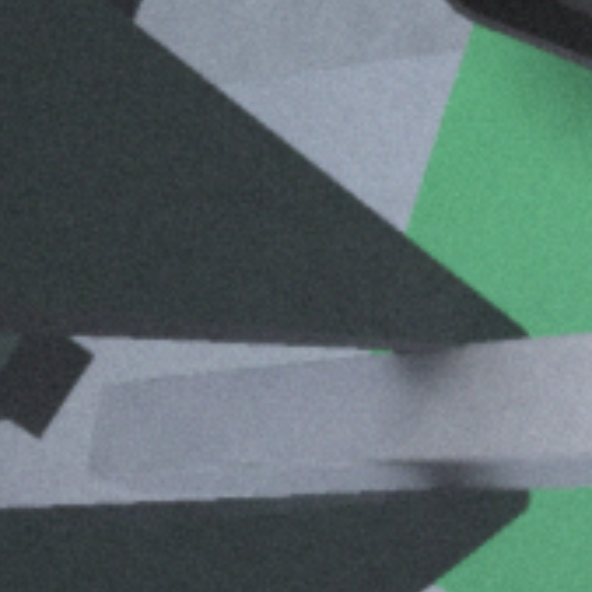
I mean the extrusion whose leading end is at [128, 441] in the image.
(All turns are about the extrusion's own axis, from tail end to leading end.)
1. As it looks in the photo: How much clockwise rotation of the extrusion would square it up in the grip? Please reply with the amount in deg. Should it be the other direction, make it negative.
-16.5
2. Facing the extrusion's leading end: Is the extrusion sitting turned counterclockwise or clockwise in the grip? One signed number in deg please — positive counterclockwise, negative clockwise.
16.5
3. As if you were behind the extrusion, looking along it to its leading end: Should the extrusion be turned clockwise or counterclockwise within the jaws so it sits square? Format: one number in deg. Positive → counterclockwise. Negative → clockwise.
16.5
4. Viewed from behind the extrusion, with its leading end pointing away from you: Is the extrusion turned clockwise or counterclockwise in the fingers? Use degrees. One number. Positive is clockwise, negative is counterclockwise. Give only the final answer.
16.5
